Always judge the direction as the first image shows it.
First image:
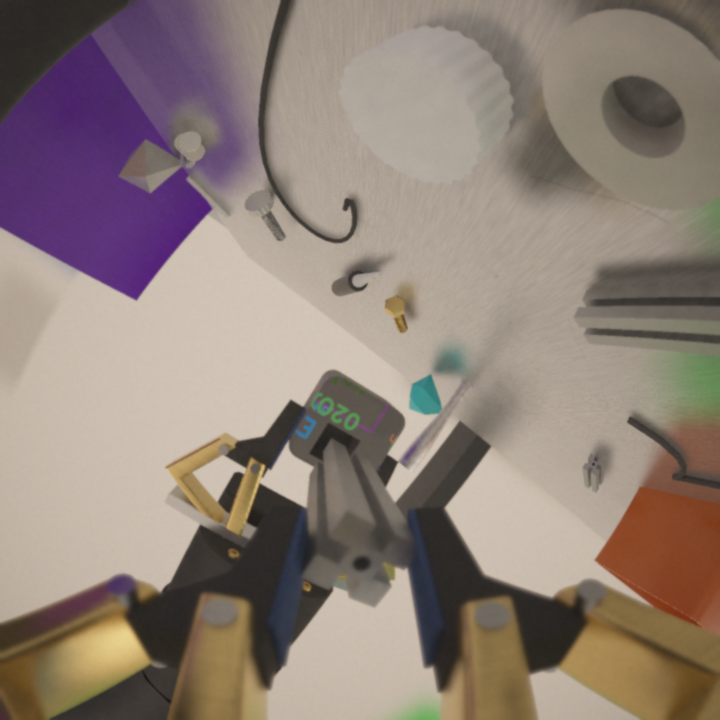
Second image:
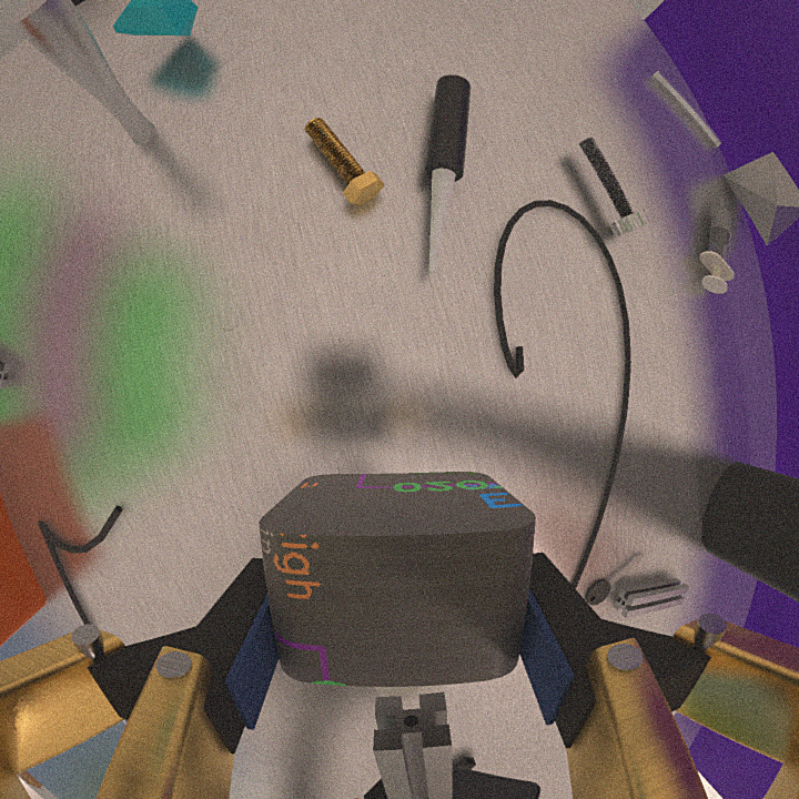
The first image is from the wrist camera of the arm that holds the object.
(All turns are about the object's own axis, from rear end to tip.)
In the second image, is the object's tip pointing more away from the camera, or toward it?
toward

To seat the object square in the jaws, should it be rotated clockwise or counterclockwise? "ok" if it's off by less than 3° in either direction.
counterclockwise

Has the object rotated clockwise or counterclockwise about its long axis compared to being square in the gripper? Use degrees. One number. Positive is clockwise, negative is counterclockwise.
+31
